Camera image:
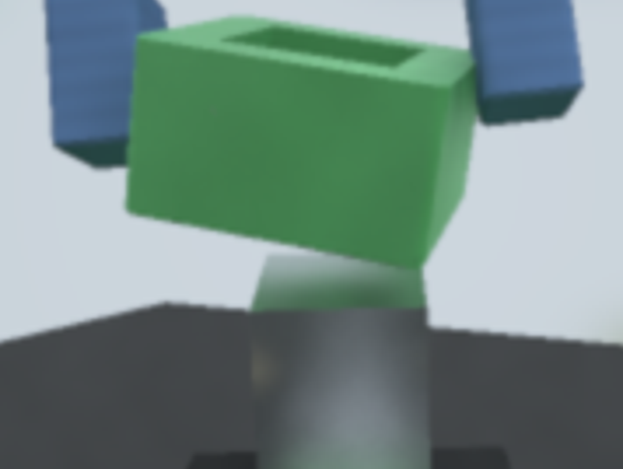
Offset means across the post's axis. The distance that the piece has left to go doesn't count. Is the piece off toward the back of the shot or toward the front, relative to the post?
Toward the back

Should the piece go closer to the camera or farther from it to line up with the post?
Closer

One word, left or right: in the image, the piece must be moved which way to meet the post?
right

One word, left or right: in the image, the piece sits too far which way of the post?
left

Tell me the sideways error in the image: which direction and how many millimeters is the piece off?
Left, 3 mm

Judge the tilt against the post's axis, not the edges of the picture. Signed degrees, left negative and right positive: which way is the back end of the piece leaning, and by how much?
+9°

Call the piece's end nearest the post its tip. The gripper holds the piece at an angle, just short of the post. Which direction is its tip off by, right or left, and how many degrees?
Left, 9 degrees

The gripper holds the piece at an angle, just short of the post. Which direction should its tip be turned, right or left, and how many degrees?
Right, 9 degrees
